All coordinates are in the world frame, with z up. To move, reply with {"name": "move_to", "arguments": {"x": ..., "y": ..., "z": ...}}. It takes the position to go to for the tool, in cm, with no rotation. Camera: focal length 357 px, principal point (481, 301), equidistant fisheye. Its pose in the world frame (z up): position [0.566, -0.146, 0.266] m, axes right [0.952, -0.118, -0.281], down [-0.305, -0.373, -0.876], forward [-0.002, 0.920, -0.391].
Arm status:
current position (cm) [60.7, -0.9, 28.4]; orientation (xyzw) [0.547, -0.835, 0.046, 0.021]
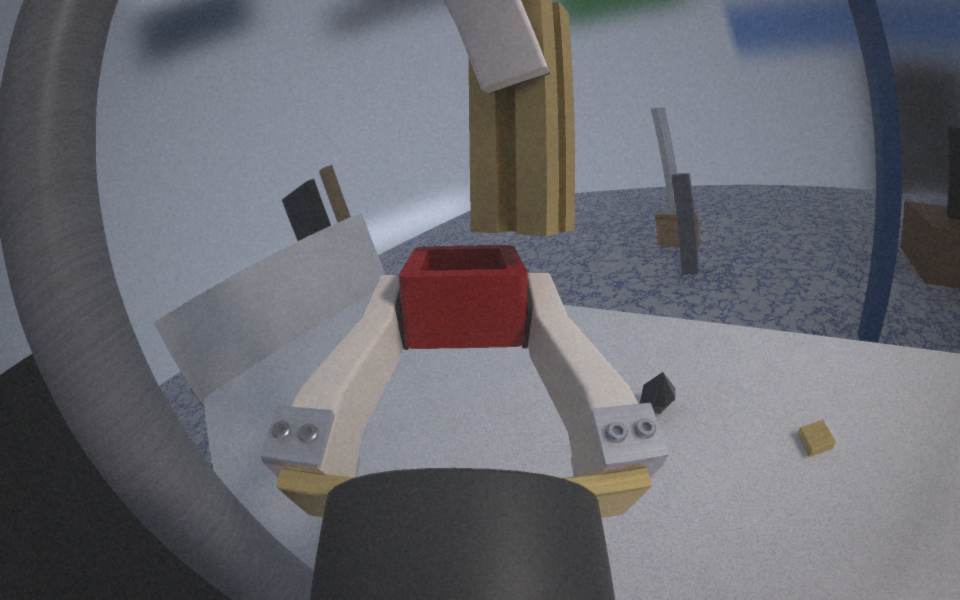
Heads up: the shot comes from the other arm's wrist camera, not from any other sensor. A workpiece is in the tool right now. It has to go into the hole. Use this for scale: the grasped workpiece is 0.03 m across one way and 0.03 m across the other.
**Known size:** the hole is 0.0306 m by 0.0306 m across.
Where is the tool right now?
[60.7, -0.9, 28.4]
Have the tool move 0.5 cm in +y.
{"name": "move_to", "arguments": {"x": 60.7, "y": -0.4, "z": 28.4}}
